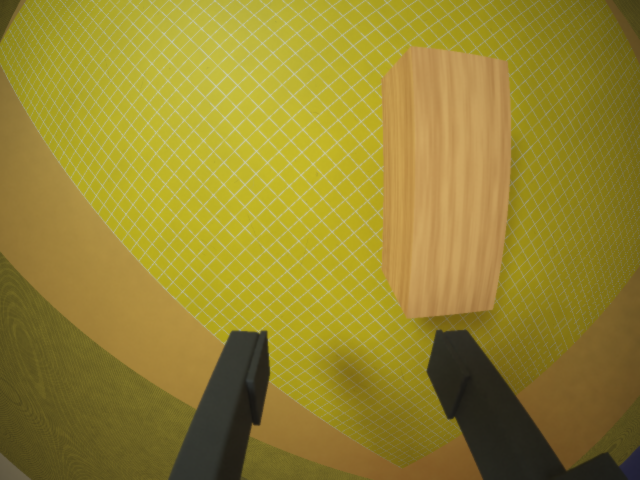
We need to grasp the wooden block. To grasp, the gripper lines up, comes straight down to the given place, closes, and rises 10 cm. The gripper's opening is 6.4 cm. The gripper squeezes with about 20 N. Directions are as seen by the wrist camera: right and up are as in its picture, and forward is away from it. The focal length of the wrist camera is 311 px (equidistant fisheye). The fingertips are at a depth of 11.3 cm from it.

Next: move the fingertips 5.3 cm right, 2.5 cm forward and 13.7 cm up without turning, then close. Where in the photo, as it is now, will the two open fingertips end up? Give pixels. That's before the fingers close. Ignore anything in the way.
[384, 56] and [493, 75]

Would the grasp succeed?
Yes
